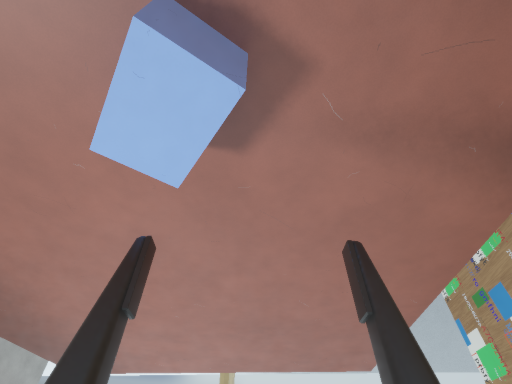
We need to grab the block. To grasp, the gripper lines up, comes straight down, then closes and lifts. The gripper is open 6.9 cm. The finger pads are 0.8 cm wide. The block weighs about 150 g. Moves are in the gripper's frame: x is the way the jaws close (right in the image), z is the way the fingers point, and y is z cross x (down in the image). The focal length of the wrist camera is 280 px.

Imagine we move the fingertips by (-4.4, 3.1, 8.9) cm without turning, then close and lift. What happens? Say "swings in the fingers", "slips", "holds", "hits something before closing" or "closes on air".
slips

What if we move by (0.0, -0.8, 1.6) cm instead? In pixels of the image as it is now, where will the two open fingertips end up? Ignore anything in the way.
(160, 193) and (340, 198)

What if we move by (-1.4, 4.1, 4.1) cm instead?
(165, 223) and (286, 225)

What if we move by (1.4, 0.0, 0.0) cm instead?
(193, 242) and (382, 246)

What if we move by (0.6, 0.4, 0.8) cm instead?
(176, 230) and (351, 234)
